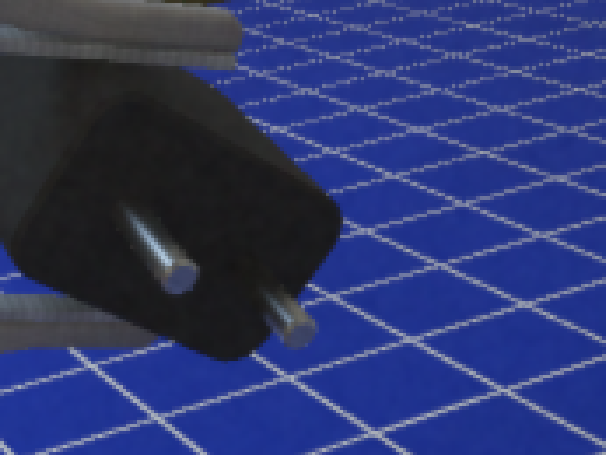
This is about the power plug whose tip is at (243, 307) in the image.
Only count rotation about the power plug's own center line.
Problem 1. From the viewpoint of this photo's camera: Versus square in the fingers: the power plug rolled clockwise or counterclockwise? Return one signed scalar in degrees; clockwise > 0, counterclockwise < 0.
23.4
